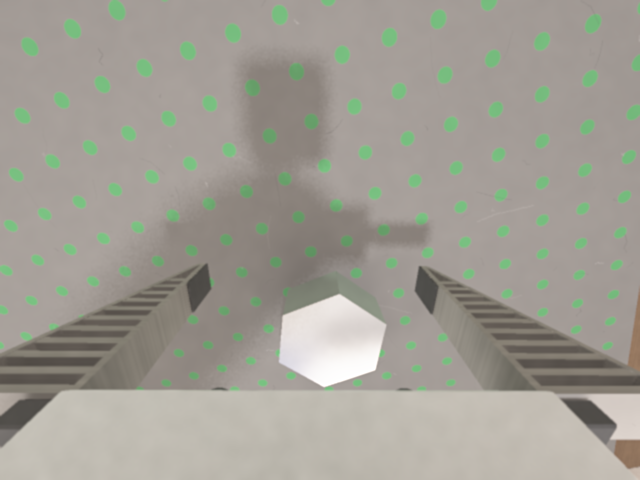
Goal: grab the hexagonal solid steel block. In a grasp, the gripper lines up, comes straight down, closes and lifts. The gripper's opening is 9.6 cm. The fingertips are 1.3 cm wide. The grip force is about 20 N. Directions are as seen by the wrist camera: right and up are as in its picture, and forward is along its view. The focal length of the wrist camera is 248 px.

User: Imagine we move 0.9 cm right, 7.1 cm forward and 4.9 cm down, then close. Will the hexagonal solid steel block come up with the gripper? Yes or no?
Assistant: Yes

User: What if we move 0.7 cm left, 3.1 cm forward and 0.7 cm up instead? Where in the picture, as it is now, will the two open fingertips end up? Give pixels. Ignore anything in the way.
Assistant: (220, 255) and (383, 258)

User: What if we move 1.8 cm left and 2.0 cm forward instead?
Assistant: (192, 270) and (369, 273)
